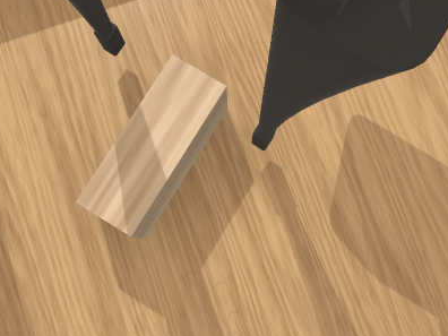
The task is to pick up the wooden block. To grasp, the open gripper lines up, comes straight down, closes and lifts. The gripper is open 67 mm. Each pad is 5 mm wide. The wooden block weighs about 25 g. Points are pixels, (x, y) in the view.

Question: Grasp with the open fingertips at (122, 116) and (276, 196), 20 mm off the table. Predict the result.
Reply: It's held firmly, and lifts cleanly.
